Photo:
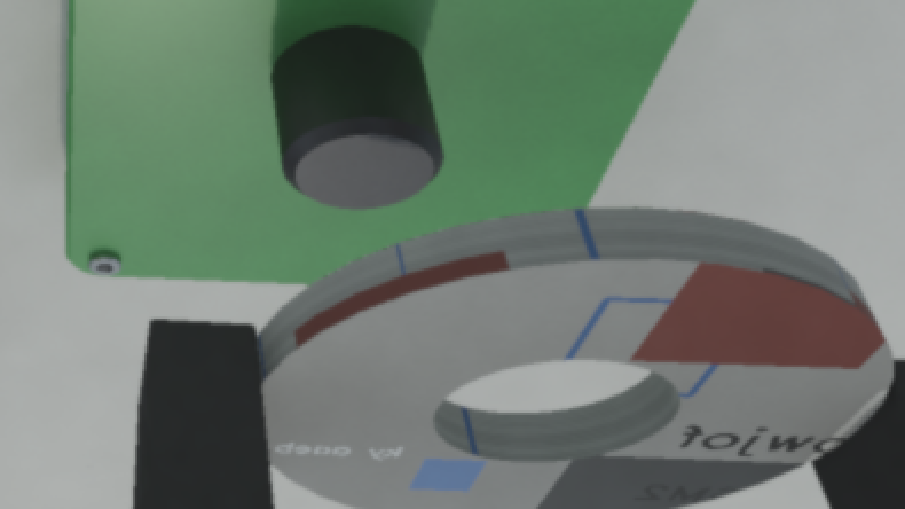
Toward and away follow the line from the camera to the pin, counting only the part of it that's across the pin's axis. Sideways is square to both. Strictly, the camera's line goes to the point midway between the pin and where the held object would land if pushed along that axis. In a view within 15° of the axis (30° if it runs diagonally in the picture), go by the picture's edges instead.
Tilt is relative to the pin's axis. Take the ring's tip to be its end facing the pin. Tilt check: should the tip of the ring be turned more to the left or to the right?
right

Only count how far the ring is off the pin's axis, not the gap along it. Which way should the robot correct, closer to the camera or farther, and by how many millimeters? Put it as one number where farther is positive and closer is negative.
+5 mm

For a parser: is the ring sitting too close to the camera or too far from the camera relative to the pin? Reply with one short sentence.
It is too close to the camera.

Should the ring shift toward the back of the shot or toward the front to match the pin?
Toward the back

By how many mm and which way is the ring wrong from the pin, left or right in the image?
12 mm right
